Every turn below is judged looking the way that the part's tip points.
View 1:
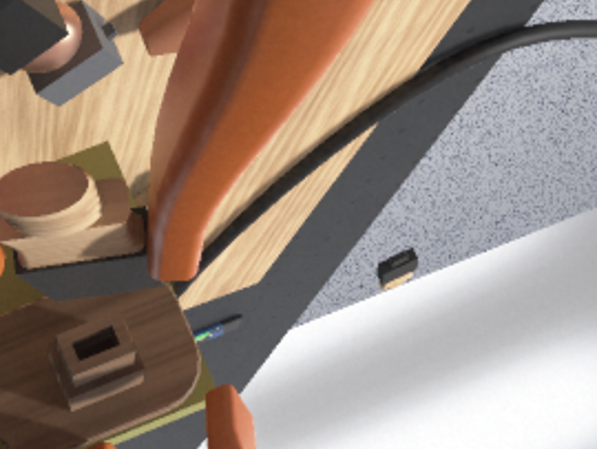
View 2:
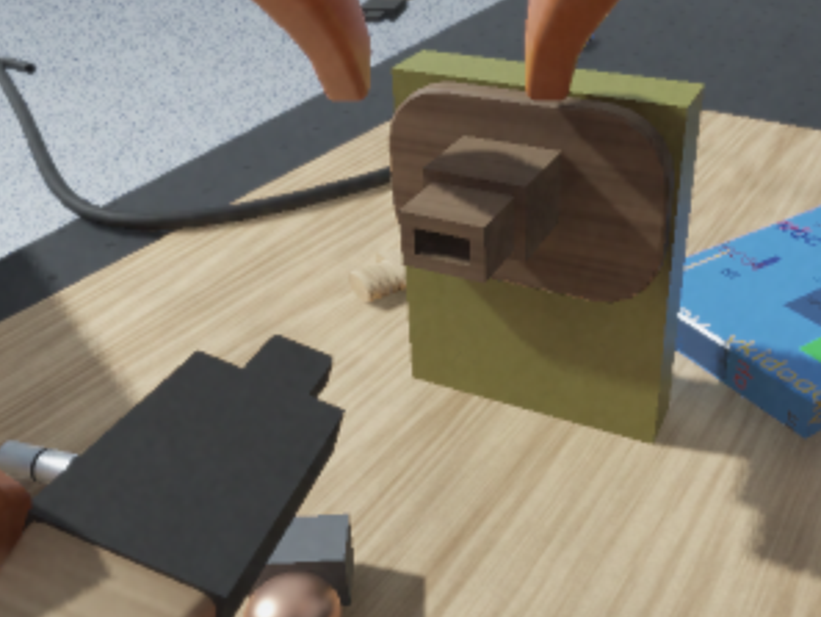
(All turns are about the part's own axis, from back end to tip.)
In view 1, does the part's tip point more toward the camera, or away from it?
Away
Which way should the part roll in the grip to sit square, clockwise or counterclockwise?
Clockwise
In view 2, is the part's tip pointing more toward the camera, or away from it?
Away
